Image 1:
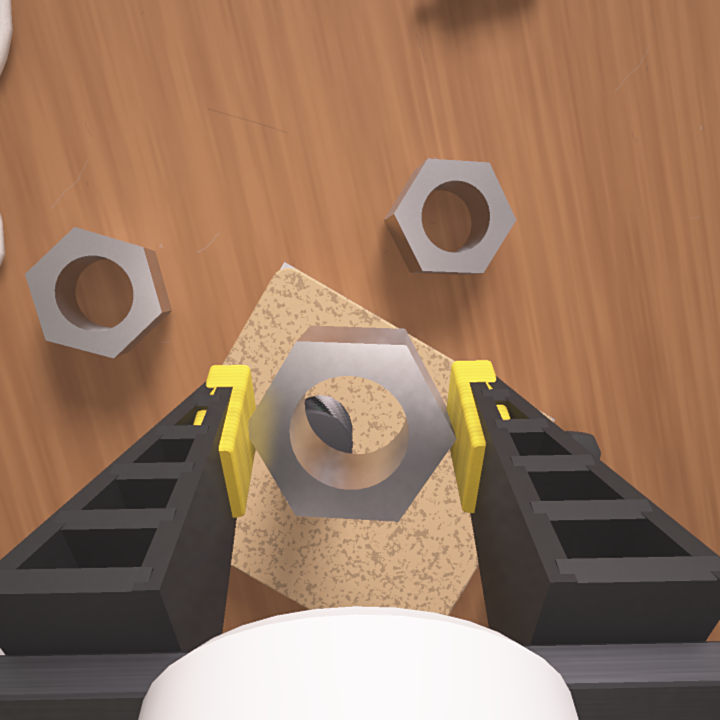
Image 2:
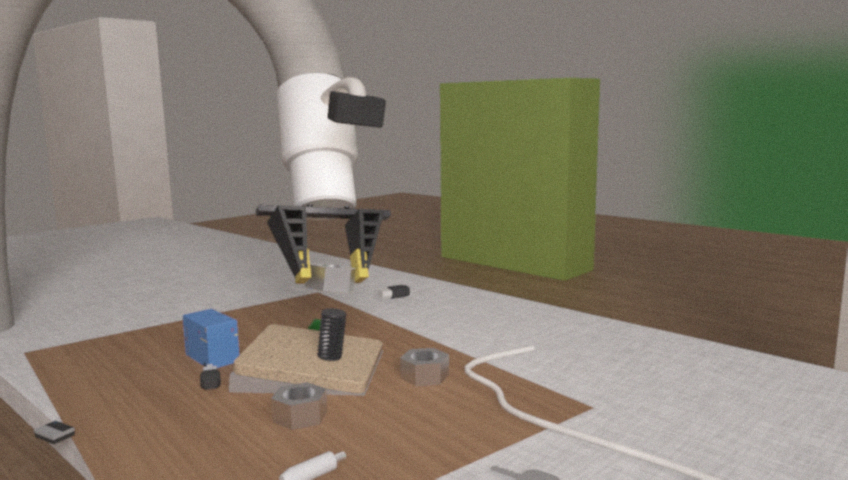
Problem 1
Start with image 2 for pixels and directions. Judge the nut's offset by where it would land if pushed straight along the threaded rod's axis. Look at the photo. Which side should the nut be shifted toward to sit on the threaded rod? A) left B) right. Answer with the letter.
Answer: B
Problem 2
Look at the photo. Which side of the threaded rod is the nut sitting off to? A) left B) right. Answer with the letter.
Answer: A
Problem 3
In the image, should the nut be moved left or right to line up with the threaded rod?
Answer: Right
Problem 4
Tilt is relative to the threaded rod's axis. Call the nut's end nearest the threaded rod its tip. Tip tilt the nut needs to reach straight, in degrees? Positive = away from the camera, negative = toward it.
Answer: +11°
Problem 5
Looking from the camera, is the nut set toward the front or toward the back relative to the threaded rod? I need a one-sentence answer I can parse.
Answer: It is set toward the front.
